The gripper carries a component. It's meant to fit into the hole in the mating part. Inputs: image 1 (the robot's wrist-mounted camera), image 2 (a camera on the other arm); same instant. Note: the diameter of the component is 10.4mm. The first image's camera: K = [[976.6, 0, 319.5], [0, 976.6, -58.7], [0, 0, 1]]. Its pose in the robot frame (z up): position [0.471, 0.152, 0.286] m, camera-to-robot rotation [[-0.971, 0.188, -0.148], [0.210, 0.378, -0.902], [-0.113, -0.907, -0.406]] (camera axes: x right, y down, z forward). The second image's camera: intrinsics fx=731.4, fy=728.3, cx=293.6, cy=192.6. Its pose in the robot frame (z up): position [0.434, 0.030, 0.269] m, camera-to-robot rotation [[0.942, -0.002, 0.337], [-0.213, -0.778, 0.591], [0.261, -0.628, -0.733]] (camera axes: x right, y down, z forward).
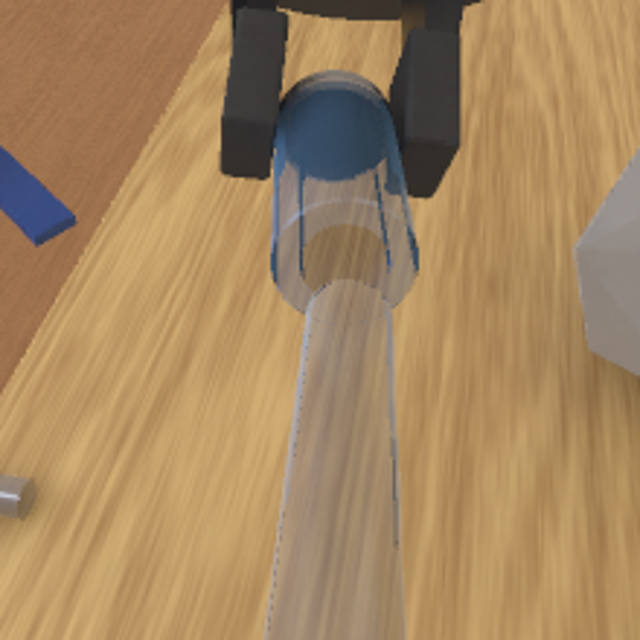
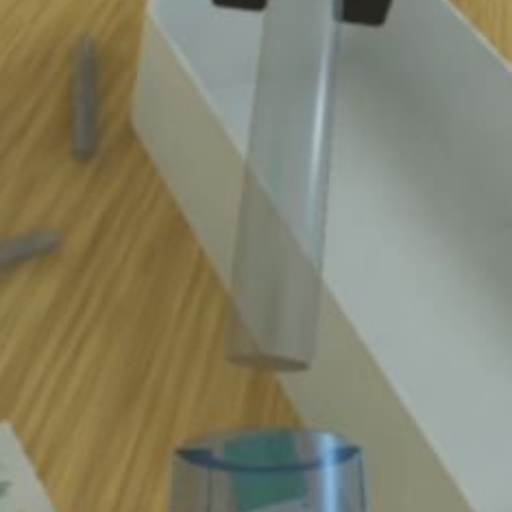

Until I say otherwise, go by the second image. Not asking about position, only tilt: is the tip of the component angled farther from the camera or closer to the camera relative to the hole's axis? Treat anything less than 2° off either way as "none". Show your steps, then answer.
Tip at (267, 363)
30 mm back along its center line: (291, 126)
If it were straight, that would be at (268, 147)
The difference has a component of 24.5 px closer to the camera
At about 4.76 px/mm, that's 24.5 / 4.76 = 5.1 mm
Its tail end leans asin(5.1 / 30) = 10° that way, so its tip points farther from the camera
Final answer: Farther
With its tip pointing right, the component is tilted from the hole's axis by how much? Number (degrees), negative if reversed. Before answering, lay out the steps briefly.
Tip at (267, 363)
30 mm back along its center line: (291, 126)
If it were straight, that would be at (268, 147)
The difference has a component of 22.7 px right
At about 7.7 px/mm, that's 22.7 / 7.7 = 2.9 mm
Its tail end leans asin(2.9 / 30) = 6° that way, so its tip points left
Final answer: -6
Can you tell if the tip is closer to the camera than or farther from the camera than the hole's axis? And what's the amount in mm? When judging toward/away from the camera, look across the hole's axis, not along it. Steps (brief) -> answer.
The second image: tip at (267, 363), hole at (268, 452)
The first image: tip at (349, 315), hole at (345, 263)
Let g be the gap along the axis, d the offset away from the second image's camera, and s the offset to the right in the second image
s ≈ -0.1 mm
In the second image it looks 9.2 mm out along the axis: 0.97 g - 0.25 d = 9.2
In the first image it looks 5.9 mm out along the axis: 0.59 g + 0.79 d - 0.16 s = 5.9
Solving: g = 9.6 mm, d = 0.3 mm
Final answer: Farther, 0.3 mm
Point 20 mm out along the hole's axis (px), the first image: (354, 376)
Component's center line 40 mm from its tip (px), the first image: (337, 570)
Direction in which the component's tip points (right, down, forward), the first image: [0.05, -0.12, 0.99]
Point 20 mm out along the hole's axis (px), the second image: (268, 278)
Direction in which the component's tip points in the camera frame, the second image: [-0.09, 0.91, -0.41]
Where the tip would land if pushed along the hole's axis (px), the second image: (267, 453)
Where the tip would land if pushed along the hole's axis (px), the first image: (345, 266)
